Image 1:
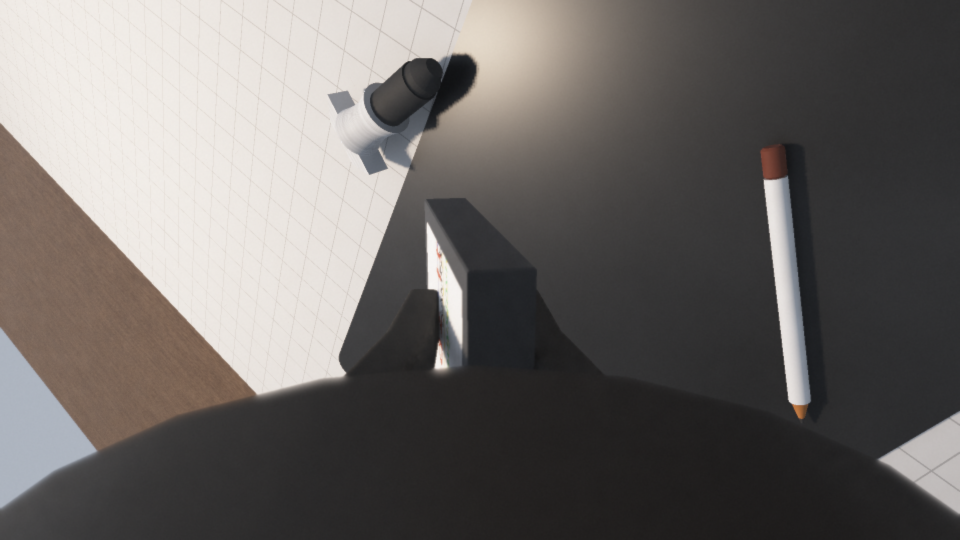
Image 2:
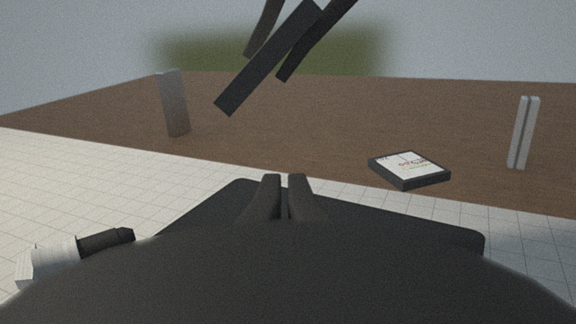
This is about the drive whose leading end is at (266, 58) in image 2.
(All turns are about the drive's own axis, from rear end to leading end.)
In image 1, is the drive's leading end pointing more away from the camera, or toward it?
away

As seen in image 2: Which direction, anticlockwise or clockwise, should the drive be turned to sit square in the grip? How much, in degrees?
anticlockwise, 10°

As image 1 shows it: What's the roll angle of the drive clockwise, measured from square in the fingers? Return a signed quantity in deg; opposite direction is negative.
-10
